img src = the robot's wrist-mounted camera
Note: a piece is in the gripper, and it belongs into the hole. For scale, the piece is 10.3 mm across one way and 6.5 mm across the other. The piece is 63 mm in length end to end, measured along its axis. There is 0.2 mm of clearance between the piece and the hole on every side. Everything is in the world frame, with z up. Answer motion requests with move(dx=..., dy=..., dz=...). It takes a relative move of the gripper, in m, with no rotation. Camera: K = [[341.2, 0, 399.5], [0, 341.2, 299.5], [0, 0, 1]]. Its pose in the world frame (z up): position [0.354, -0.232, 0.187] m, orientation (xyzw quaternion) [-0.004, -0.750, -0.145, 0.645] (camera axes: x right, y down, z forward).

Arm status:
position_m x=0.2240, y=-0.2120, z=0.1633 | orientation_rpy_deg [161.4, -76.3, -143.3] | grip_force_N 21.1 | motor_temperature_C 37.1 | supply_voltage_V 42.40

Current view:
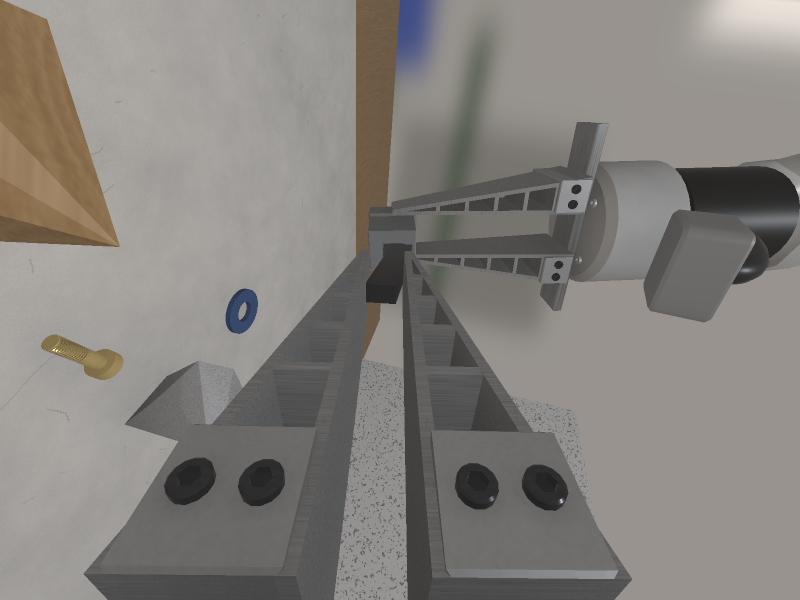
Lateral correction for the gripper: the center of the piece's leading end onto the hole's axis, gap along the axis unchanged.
move(dx=0.0001, dy=0.0033, dz=-0.0045)
